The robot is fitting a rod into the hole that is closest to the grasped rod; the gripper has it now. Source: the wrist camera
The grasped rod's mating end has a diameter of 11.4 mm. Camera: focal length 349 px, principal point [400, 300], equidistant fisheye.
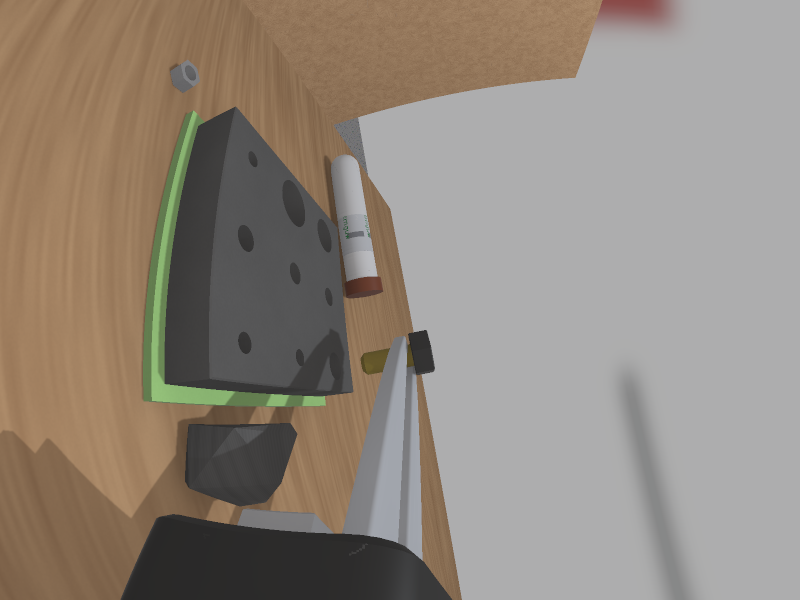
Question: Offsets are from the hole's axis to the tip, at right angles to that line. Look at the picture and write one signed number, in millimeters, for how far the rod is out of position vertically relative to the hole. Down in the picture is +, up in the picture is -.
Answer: +1 mm
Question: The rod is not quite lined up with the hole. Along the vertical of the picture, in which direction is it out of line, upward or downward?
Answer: Downward
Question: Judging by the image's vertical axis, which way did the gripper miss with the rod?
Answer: Down
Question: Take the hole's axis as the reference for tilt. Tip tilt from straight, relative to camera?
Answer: 9.7° toward the camera.
